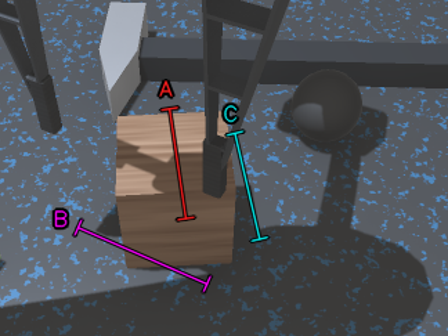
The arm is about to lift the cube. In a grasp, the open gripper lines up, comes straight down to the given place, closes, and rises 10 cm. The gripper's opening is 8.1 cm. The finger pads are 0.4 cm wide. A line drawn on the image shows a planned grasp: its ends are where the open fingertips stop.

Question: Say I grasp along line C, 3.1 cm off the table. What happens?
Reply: The fingers miss it, and close on air.
